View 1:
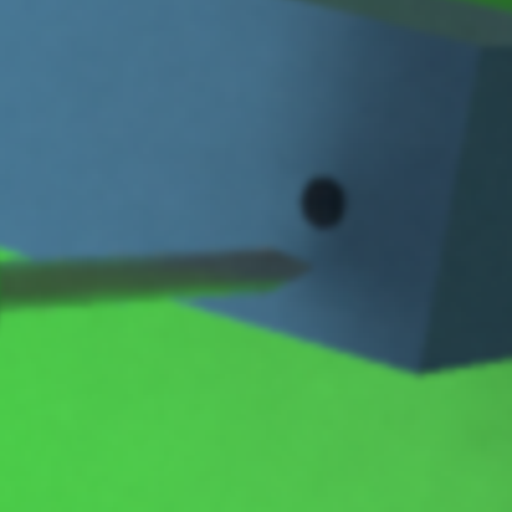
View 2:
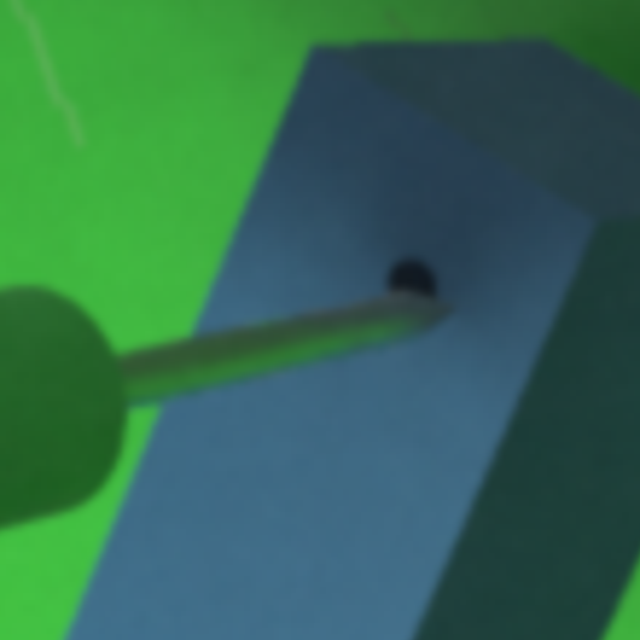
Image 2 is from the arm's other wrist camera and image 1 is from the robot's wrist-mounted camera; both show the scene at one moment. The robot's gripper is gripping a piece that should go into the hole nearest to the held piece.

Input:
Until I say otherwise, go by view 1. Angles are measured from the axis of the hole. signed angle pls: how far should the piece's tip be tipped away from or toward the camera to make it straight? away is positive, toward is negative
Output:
+3°

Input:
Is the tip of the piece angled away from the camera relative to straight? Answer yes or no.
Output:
no

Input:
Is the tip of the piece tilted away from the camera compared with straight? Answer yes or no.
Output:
no

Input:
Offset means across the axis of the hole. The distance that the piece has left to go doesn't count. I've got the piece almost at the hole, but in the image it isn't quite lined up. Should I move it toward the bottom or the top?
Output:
top

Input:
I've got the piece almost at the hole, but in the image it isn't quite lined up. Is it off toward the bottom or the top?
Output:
bottom
